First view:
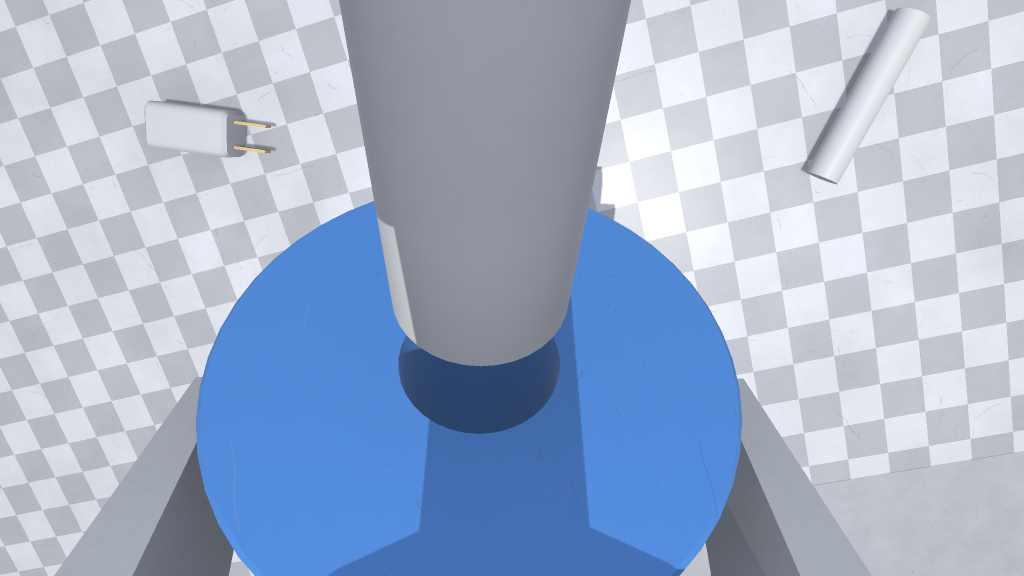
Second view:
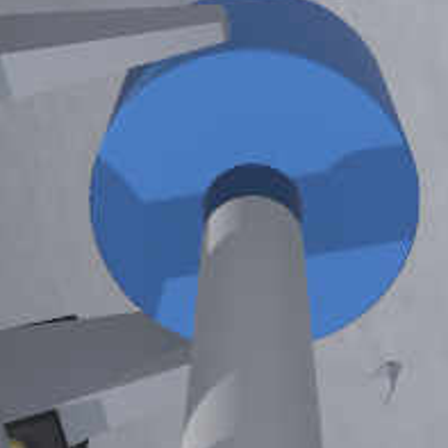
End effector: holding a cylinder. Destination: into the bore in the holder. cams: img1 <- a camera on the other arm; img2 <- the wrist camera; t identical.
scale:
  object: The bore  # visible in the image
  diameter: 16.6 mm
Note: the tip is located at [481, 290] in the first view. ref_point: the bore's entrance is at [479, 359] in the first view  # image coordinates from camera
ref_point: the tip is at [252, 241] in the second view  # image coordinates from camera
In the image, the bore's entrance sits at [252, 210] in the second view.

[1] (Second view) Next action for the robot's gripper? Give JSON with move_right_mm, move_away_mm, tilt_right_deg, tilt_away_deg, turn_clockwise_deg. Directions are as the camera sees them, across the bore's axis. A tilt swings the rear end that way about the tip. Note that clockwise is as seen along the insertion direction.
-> {"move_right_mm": 0.0, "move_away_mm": 0.0, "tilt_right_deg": 0, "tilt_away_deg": 0, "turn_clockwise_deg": 0}
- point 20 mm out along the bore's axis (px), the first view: [482, 217]
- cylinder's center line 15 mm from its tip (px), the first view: [483, 151]
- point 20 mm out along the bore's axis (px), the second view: [252, 270]
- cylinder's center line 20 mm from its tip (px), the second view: [252, 310]
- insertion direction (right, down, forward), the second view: [0.00, -0.29, 0.96]
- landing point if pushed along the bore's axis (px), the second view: [252, 210]
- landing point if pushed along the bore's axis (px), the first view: [479, 359]
